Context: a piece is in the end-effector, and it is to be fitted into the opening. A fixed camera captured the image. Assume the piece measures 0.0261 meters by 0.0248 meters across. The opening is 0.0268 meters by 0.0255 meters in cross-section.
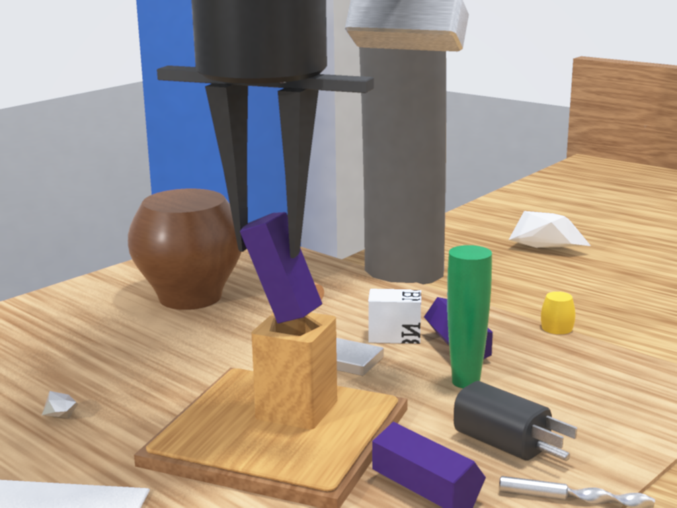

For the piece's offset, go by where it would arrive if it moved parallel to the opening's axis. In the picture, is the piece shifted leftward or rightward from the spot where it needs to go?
It's shifted rightward.

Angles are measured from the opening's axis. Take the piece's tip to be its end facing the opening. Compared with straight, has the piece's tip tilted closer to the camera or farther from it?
Closer to the camera.

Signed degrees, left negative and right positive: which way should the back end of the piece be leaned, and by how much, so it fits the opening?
+20°

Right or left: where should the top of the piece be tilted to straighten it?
right

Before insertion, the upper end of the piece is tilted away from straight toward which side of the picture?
Left
